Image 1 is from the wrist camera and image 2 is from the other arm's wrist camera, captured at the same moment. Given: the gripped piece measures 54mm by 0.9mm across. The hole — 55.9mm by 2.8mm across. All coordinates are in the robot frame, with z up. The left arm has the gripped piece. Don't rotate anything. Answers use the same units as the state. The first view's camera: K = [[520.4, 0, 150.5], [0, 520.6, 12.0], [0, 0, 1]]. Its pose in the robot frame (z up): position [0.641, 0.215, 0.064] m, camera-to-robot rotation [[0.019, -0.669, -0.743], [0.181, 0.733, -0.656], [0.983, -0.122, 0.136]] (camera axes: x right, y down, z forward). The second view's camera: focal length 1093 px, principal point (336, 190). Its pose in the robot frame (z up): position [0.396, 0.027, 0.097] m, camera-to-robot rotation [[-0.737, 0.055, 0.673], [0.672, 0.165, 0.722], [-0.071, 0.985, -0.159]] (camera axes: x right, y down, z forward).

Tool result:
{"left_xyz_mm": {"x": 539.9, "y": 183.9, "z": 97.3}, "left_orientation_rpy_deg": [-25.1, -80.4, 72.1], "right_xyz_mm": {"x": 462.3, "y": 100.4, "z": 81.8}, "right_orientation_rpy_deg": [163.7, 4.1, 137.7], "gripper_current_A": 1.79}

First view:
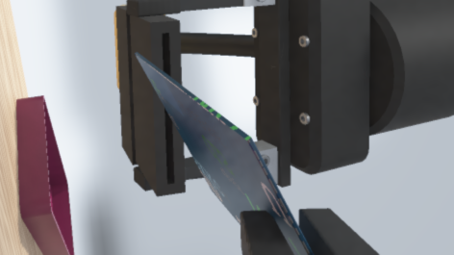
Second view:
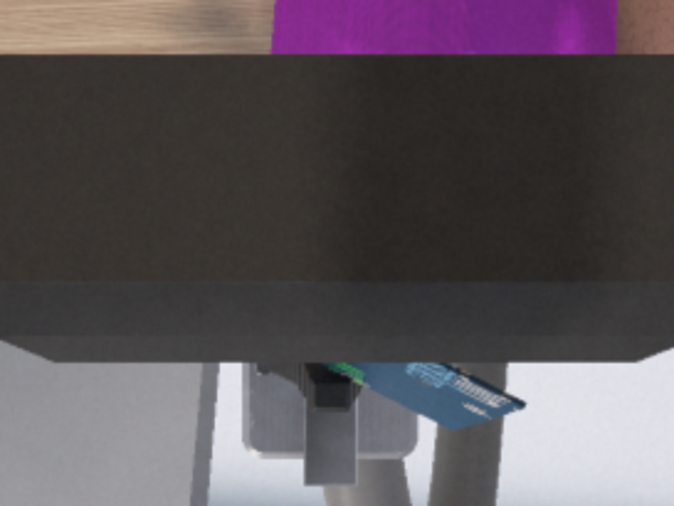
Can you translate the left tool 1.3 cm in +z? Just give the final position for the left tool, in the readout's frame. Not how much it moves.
{"x": 539.9, "y": 183.9, "z": 110.3}

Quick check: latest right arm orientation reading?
[163.7, 4.1, 137.7]
